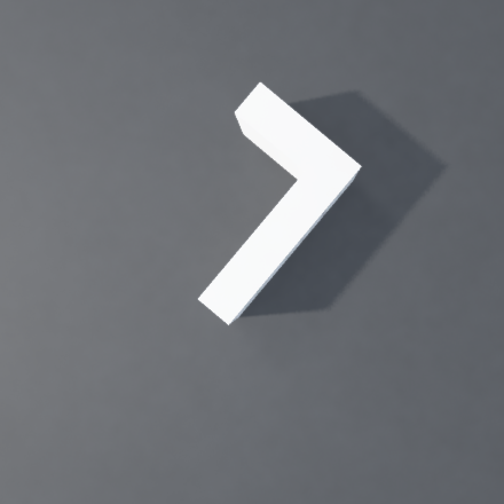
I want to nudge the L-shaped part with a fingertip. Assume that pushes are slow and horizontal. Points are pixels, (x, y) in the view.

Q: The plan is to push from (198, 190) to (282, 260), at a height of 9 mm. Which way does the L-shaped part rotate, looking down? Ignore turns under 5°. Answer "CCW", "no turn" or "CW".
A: CCW
